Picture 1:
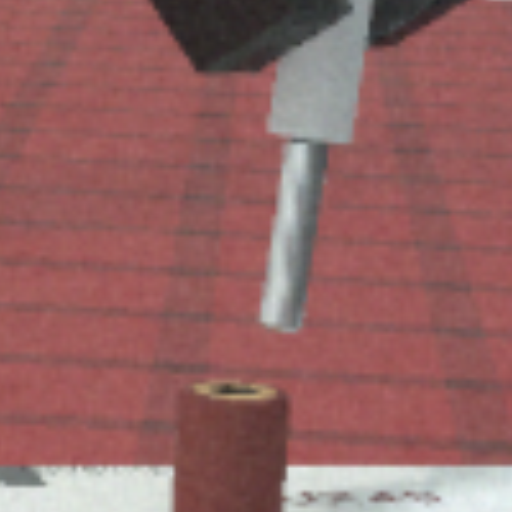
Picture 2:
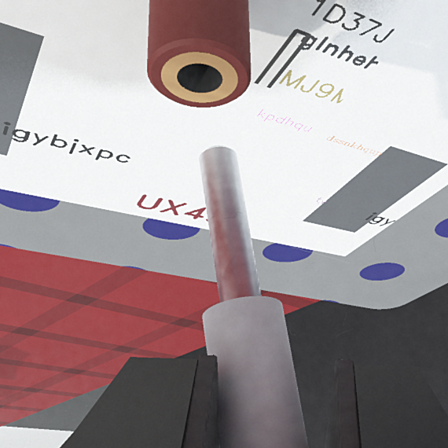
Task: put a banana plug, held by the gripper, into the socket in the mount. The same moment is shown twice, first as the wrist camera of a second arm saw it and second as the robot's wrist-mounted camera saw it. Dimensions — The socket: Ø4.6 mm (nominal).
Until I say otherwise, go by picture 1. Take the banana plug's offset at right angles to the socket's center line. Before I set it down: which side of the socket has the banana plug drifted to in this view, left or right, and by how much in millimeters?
Right, 3.8 millimeters
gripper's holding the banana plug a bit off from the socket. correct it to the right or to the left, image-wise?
to the left
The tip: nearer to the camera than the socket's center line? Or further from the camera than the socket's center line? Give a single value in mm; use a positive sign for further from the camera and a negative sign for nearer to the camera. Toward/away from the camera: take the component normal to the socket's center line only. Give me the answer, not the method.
-2.1
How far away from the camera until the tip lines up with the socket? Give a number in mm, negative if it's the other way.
2.1
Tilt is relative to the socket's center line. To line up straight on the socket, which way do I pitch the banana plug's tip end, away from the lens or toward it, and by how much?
Away from the lens, 5°
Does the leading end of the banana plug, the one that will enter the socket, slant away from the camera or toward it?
toward
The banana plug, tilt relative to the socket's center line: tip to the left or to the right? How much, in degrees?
Left, 5°
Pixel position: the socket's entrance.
(234, 390)
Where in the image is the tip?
(279, 330)
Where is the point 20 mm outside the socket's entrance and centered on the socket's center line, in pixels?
(246, 178)
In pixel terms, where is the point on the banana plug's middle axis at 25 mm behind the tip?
(320, 61)
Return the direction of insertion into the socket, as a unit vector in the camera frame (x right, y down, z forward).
[-0.04, 0.98, 0.19]
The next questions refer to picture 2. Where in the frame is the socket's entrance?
(199, 78)
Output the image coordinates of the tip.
(217, 152)
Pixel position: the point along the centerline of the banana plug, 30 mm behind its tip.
(262, 436)
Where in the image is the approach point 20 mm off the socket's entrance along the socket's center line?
(200, 255)
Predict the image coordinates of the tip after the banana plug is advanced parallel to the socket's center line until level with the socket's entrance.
(216, 103)
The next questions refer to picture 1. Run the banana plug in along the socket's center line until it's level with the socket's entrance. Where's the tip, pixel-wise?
(275, 397)
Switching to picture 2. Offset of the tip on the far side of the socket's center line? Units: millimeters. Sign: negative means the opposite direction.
4.0
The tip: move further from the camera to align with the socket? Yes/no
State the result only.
No
